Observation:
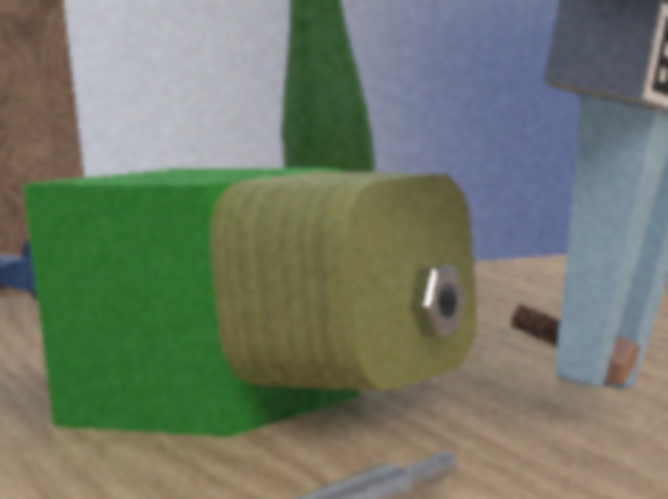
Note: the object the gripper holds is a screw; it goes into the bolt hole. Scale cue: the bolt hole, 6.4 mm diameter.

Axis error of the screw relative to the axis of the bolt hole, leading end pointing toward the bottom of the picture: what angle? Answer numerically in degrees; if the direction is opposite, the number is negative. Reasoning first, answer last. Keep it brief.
Leading end at (516, 315)
20 mm back along its center line: (618, 360)
If it were straight, that would be at (619, 318)
The difference has a component of 41.9 px toward the bottom of the picture
At about 5.81 px/mm, that's 41.9 / 5.81 = 7.2 mm
Its rear end leans asin(7.2 / 20) = 21° that way, so its leading end points toward the top of the picture
Final answer: -21

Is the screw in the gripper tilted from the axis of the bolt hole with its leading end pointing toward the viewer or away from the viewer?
toward

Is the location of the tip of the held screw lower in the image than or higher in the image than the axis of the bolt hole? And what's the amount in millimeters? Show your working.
Leading end at (516, 315), bolt hole at (447, 301)
Gap along the axis ≈ 11.8 mm
Pushed straight in, it lands at (456, 313)
Its miss has a component of 12.0 px toward the bottom of the picture
Scale that way ≈ 5.71 px/mm
Offset = 12.0 / 5.71 = 2.1 mm
Final answer: lower, 2.1 mm

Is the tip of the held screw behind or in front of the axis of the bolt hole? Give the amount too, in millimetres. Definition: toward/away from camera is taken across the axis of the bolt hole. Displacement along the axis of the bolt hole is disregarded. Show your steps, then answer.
Leading end at (516, 315), bolt hole at (447, 301)
Gap along the axis ≈ 11.8 mm
Pushed straight in, it lands at (456, 313)
Its miss has a component of 9.5 px away from the viewer
Scale that way ≈ 2.93 px/mm
Offset = 9.5 / 2.93 = 3.2 mm
Final answer: behind, 3.2 mm

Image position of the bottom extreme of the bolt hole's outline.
(447, 319)

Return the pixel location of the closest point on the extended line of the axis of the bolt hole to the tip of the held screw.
(507, 302)
